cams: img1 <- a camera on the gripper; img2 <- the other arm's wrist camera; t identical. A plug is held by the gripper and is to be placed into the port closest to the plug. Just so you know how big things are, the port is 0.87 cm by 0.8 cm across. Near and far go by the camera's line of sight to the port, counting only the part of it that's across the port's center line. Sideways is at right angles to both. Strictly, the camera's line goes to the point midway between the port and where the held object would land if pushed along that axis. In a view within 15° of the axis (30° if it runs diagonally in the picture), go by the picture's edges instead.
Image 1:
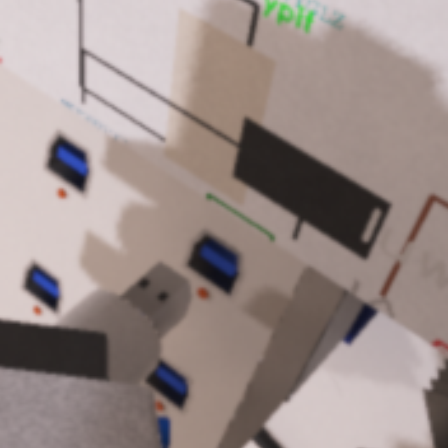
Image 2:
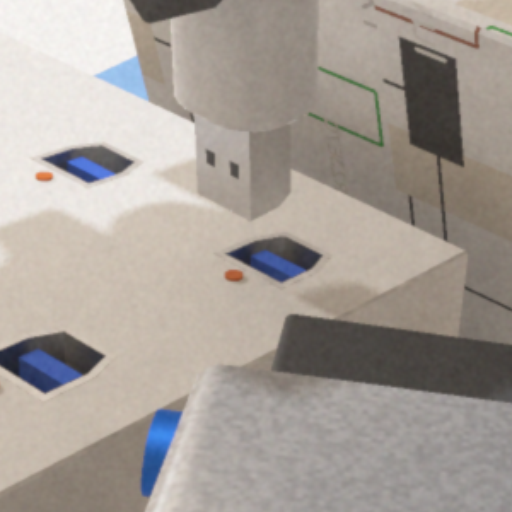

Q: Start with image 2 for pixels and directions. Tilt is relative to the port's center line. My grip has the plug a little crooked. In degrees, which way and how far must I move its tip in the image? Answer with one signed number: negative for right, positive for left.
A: 2°
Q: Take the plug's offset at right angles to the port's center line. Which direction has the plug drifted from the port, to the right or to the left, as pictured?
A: It has drifted to the left.
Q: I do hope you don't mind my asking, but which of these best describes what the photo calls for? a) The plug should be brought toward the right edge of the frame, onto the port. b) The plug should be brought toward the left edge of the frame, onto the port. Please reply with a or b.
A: a
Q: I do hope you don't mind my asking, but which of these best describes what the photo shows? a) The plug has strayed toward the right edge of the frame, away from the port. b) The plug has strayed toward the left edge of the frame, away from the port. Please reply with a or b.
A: b
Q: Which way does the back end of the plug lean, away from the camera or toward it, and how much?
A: Toward the camera, 5 degrees.
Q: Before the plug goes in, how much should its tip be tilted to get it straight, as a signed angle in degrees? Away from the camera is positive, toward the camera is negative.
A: -5°
